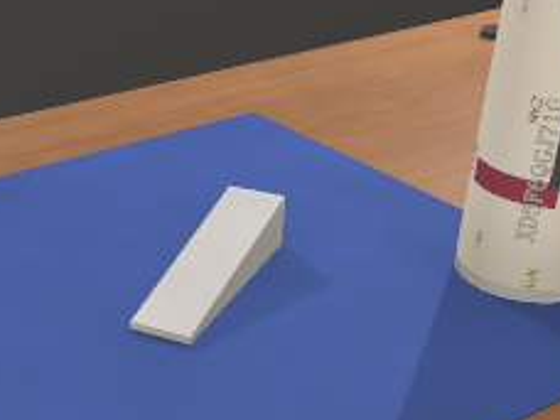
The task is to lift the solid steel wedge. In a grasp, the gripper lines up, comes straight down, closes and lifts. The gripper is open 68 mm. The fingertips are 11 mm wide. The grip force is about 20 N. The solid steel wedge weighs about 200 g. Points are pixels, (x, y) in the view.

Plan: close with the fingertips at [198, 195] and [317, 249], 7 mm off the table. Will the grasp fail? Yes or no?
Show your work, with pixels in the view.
Way in: clear.
The fingers overlap it by 14 mm from their tips.
They only catch its edge, so the first finger pushes it aside.
Answer: Yes
